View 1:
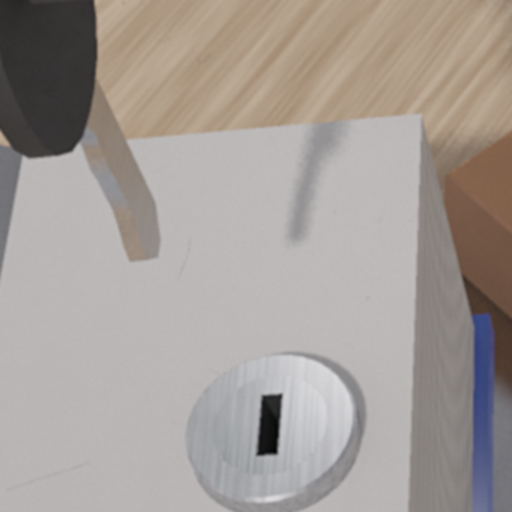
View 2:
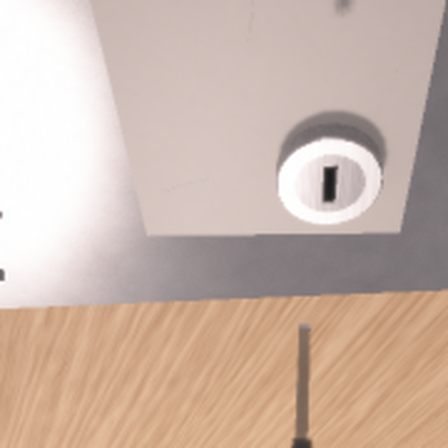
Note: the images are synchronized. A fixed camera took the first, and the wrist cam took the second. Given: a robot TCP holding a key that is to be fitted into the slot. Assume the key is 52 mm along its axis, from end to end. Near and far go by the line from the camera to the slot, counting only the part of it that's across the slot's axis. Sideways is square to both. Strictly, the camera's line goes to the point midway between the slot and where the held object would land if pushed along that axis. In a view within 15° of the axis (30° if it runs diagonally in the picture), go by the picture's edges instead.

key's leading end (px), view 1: x=151, y=249
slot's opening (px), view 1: x=269, y=424
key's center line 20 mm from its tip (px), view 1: x=91, y=128
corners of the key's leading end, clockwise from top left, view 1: x=143, y=241, x=160, y=239, x=158, y=257, x=141, y=259
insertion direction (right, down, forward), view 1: [0.17, 0.63, 0.76]
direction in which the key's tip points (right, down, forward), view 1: [0.21, 0.62, 0.76]
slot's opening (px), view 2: x=329, y=184
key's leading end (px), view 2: x=304, y=327
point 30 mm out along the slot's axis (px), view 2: x=335, y=309
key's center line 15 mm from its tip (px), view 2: x=302, y=402
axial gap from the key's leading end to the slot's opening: 34 mm
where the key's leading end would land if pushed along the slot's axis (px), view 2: x=301, y=183
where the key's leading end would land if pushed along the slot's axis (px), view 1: x=224, y=424
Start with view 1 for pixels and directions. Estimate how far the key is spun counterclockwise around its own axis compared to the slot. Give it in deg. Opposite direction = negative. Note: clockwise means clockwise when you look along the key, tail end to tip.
-1
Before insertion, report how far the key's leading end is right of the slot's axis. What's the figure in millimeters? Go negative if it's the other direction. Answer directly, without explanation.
-5
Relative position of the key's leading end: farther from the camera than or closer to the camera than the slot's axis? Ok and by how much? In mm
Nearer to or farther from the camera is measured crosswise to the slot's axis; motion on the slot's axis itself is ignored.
3 mm farther
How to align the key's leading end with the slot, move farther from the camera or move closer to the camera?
closer
